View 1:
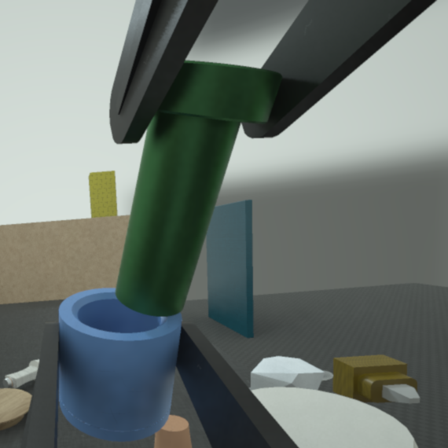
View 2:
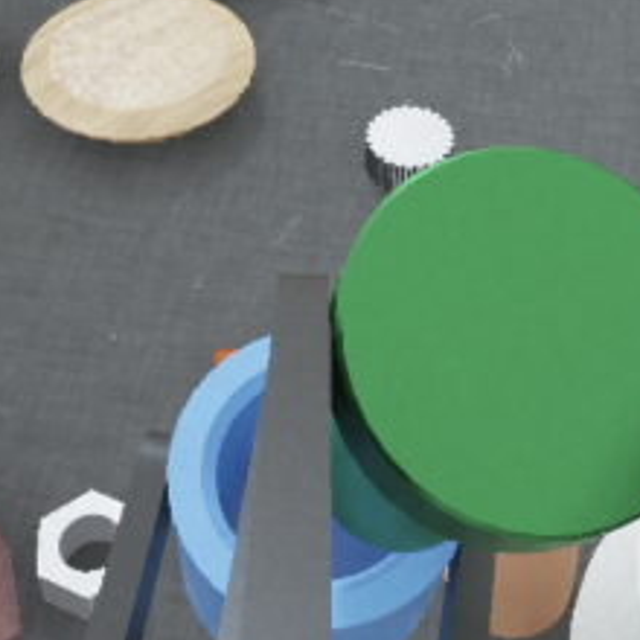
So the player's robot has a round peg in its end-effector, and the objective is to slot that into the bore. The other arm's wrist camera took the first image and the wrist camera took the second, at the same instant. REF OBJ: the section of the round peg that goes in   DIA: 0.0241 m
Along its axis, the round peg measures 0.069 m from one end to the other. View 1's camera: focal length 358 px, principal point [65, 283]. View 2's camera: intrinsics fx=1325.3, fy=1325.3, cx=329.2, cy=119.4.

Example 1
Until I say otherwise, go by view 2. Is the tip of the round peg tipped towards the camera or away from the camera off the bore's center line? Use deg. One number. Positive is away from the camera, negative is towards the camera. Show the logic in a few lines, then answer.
Tip at [401, 460]
50 mm back along its center line: [485, 379]
If it were straight, that would be at [445, 307]
The difference has a component of 58.3 px towards the camera
At about 8.89 px/mm, that's 58.3 / 8.89 = 6.6 mm
Its tail end leans asin(6.6 / 50) = 8° that way, so its tip points away from the camera
Answer: 8
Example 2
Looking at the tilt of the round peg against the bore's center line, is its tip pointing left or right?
Left
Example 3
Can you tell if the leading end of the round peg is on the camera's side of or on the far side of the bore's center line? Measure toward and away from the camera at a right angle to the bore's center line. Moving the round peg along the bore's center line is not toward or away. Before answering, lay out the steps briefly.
View 2: tip at [401, 460], bore at [320, 469]
View 1: tip at [149, 297], bore at [119, 310]
Let g be the gap along the axis, d the offset away from view 2's camera, and s the offset to the right in view 2
s ≈ 10.6 mm
In view 2 it looks 2.6 mm out along the axis: 0.31 g + 0.95 d - 0.09 s = 2.6
In view 1 it looks 5.2 mm out along the axis: 0.91 g + 0.42 d + 0.05 s = 5.2
Solving: g = 4.0 mm, d = 2.4 mm
Answer: Far side
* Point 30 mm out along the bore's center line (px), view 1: [124, 225]
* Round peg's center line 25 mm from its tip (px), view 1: [165, 230]
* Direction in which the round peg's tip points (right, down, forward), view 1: [-0.10, 0.87, 0.48]
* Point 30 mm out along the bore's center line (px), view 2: [331, 390]
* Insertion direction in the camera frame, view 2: [-0.05, 0.54, 0.84]
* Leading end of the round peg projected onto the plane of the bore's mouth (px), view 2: [398, 470]
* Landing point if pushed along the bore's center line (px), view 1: [148, 307]
